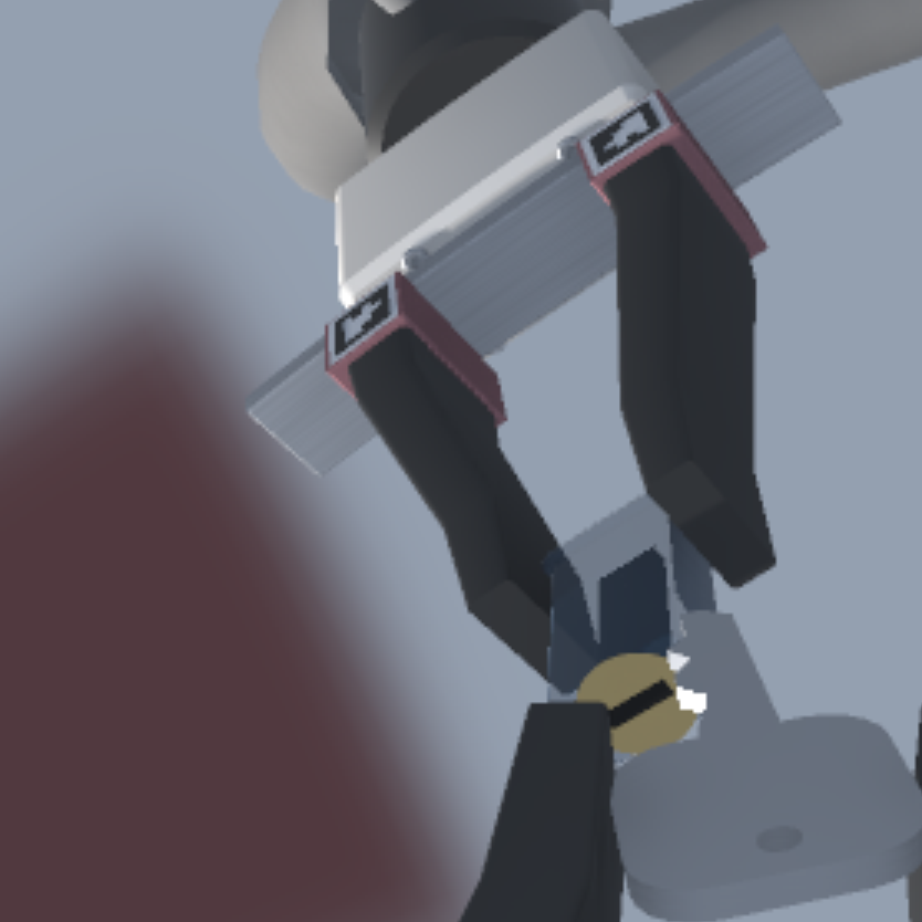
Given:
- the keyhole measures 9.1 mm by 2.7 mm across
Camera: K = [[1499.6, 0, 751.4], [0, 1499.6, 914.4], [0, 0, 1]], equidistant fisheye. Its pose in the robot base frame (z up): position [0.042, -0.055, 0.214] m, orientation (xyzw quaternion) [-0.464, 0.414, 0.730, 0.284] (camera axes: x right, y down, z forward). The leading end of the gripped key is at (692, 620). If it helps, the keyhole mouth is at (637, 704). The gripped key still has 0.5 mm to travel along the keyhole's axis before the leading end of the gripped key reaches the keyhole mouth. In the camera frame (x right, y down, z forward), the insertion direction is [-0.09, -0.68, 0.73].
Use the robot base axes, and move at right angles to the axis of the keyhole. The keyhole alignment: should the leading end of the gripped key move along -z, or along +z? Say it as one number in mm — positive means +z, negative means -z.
+10.8
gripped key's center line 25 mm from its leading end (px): (727, 712)
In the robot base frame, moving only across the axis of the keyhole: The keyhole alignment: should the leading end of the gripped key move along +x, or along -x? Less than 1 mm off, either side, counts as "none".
-x
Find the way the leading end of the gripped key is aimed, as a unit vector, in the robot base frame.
[0.13, 0.98, 0.16]
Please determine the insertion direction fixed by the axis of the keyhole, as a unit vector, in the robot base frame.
[0.25, 0.97, 0.01]
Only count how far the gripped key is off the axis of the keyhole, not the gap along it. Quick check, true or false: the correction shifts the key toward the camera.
False
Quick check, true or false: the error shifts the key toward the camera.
True
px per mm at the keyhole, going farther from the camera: 6.9
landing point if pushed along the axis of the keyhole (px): (691, 618)
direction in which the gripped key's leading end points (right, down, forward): [-0.17, -0.54, 0.83]
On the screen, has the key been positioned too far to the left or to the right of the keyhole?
It has been positioned too far to the right.
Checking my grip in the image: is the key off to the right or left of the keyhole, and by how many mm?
Right, 7.0 mm
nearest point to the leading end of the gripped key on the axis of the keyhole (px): (637, 706)
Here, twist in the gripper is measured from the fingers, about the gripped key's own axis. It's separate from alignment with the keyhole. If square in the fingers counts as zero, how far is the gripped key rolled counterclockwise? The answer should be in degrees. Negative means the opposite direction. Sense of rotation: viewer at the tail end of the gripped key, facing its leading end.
+7
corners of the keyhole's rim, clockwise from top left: (599, 715), (663, 678), (675, 693), (612, 730)
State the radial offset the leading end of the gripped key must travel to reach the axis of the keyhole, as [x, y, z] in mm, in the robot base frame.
[-7.6, 1.9, 10.8]
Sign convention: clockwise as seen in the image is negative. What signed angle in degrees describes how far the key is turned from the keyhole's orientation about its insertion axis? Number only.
-26
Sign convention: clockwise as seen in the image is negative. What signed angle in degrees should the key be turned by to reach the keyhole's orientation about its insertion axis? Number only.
26
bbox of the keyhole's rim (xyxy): [599, 678, 675, 730]
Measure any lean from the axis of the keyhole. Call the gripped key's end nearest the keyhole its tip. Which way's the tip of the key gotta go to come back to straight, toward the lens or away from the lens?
Toward
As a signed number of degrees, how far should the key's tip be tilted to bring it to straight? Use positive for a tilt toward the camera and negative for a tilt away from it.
+10°
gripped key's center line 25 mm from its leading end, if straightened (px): (705, 751)
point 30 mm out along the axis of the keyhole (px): (645, 871)
